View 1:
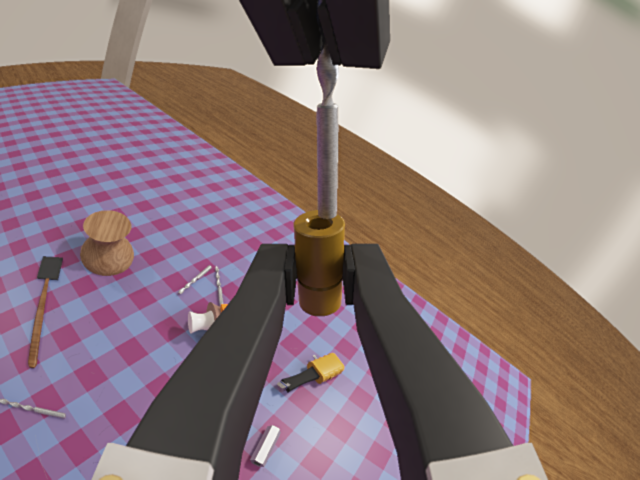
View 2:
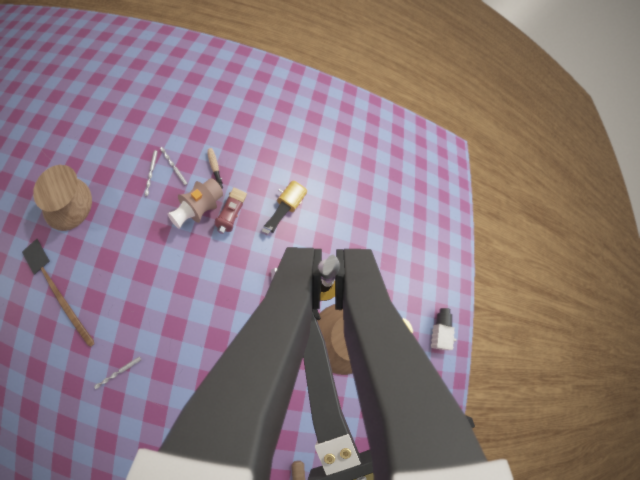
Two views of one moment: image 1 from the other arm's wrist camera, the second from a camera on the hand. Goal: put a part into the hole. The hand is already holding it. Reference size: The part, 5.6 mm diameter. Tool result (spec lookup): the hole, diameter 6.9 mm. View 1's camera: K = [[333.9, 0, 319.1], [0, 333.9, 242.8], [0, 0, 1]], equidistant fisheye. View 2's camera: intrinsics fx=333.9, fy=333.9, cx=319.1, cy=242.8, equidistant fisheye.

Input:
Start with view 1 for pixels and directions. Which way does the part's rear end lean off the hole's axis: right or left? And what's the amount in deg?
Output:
0°
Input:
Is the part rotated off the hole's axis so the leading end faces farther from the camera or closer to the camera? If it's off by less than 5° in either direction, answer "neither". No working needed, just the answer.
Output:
neither
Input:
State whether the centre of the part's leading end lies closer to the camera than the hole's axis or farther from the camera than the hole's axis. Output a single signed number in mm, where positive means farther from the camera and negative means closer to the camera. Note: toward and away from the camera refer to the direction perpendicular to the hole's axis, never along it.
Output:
+1.1
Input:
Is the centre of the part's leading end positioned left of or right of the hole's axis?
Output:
right
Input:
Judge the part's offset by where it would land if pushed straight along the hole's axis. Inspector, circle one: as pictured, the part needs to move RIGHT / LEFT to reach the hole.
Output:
Left
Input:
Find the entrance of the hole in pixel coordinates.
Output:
(319, 222)
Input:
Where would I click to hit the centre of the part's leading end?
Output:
(327, 215)
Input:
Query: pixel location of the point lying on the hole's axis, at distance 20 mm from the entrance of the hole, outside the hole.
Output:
(318, 158)
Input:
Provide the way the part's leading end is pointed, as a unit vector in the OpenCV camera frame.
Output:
[0.01, 0.81, 0.58]
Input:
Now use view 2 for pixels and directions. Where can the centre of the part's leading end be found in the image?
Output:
(327, 280)
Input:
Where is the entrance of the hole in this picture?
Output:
(323, 284)
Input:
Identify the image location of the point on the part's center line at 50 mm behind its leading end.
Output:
(328, 272)
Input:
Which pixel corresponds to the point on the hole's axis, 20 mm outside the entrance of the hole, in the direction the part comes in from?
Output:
(323, 282)
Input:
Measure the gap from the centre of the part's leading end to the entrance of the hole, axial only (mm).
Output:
1.6 mm
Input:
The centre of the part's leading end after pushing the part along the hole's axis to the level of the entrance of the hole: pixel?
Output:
(327, 280)
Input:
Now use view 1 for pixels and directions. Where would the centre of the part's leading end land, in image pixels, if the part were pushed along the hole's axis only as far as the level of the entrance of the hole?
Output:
(327, 220)
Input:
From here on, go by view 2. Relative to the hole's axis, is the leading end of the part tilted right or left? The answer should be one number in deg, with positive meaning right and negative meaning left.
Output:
0
